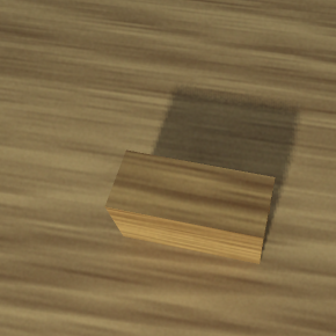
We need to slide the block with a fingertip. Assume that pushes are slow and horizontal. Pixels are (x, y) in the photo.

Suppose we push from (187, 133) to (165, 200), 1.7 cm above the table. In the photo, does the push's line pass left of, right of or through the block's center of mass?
Left of it

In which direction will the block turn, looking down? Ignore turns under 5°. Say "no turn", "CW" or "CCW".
CCW
